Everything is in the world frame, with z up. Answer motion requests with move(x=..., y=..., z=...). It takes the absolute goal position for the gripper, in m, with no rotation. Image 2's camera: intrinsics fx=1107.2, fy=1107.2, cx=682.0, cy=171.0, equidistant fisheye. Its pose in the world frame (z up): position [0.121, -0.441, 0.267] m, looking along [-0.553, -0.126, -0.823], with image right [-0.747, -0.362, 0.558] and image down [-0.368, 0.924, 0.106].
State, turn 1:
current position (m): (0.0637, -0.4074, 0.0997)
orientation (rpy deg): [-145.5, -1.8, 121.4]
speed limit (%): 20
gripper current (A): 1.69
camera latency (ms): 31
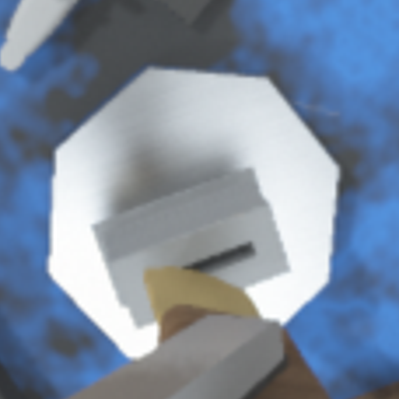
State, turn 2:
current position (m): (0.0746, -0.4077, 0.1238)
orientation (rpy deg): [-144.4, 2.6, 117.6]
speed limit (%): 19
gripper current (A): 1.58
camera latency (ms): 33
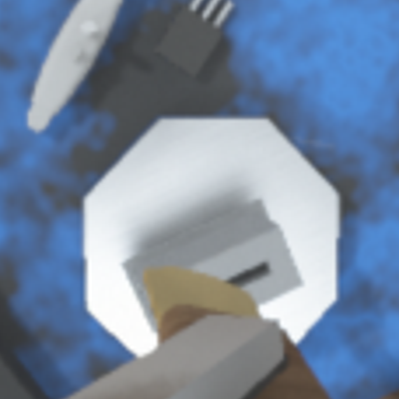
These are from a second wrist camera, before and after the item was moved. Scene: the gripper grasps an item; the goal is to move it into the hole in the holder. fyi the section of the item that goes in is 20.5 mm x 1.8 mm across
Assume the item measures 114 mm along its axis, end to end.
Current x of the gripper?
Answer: 0.0746

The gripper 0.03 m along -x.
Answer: move(x=0.0446, y=-0.4077, z=0.1238)

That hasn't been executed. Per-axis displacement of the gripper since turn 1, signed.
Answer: (0.0109, -0.0003, 0.0241)
